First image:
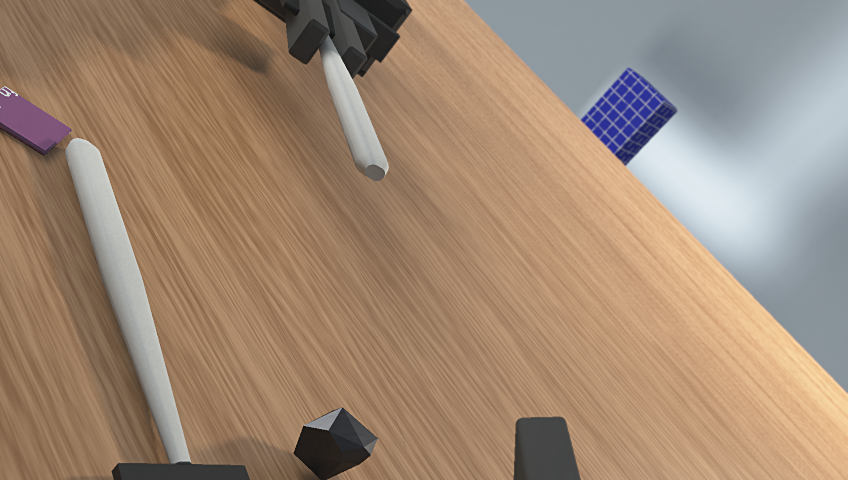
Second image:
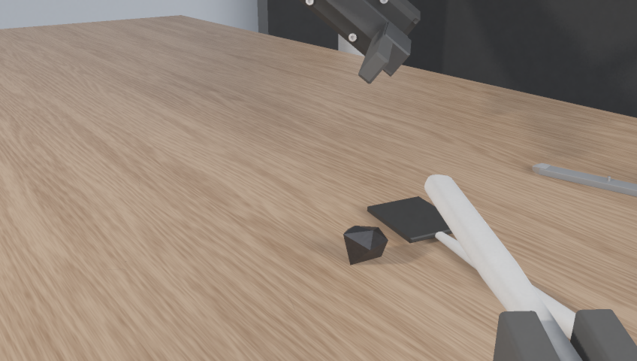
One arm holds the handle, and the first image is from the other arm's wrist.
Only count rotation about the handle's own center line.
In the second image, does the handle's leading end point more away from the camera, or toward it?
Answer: away

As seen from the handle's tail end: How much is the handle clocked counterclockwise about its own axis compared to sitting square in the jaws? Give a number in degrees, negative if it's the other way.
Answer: -1
